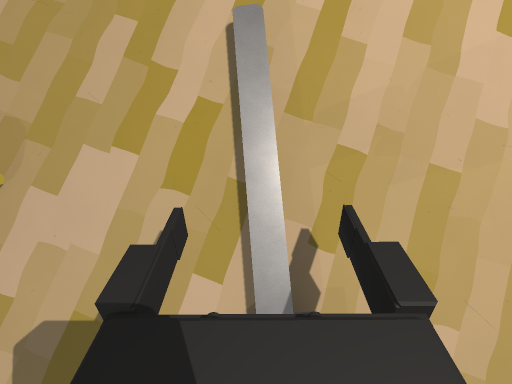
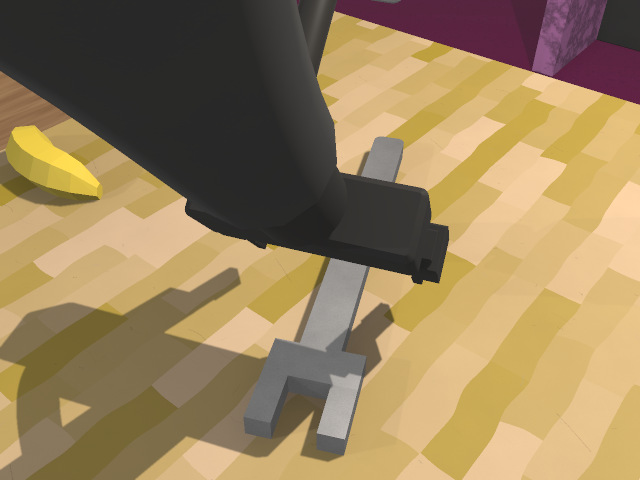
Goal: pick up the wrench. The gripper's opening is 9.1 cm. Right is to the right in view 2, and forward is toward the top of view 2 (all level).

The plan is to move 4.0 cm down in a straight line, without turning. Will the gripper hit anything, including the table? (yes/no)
yes
